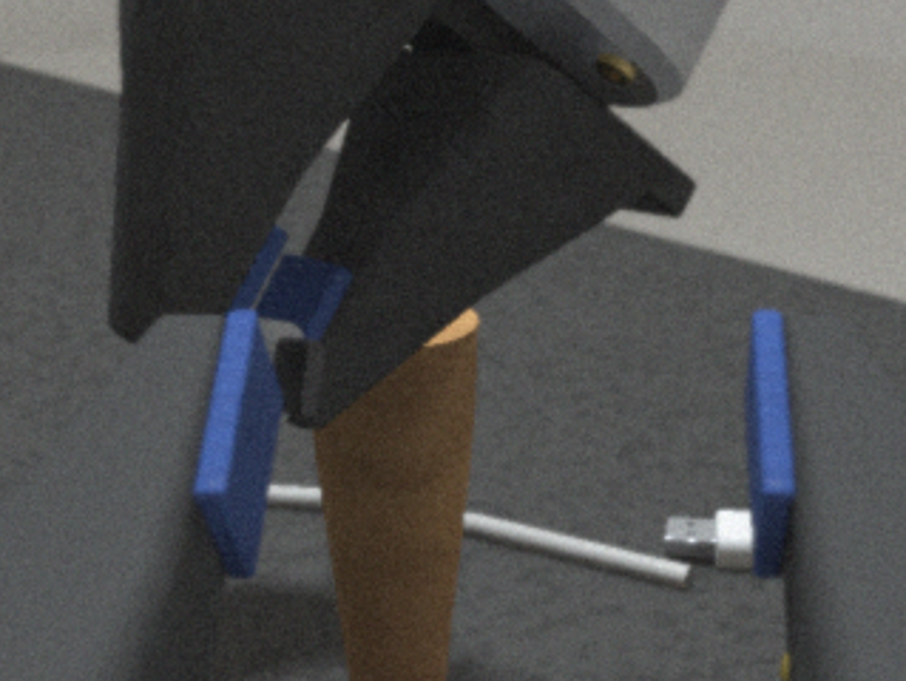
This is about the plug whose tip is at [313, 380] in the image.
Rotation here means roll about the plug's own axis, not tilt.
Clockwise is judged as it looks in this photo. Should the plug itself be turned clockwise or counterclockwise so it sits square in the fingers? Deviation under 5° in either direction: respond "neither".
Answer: clockwise
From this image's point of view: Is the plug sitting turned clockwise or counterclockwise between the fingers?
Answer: counterclockwise
